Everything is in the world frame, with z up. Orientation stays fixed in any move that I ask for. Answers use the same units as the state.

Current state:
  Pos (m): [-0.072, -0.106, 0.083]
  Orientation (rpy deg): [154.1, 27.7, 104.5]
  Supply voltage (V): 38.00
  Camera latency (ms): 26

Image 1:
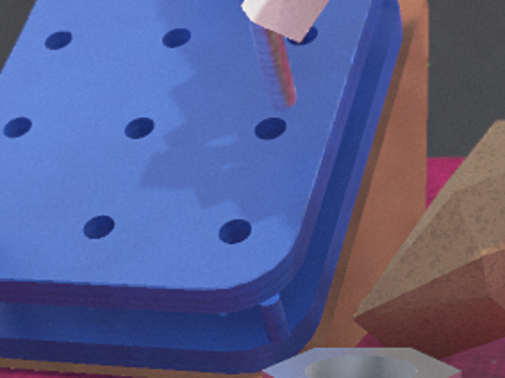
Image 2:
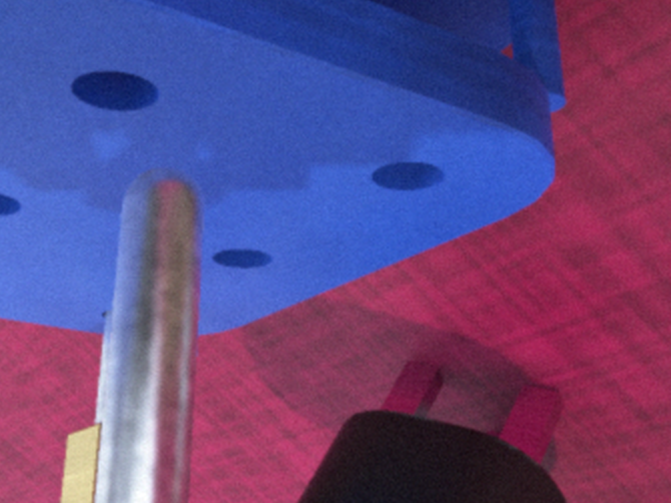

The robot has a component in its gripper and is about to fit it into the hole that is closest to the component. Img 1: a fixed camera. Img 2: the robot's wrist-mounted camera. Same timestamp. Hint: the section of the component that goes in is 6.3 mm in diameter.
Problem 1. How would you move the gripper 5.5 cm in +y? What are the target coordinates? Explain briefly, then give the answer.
Now at [-0.072, -0.106, 0.083]
Move by [0.000, 0.055, 0.000]
x: -0.072 + 0.000 = -0.072
y: -0.106 + 0.055 = -0.051
z: 0.083 + 0.000 = 0.083
Answer: [-0.072, -0.051, 0.083]
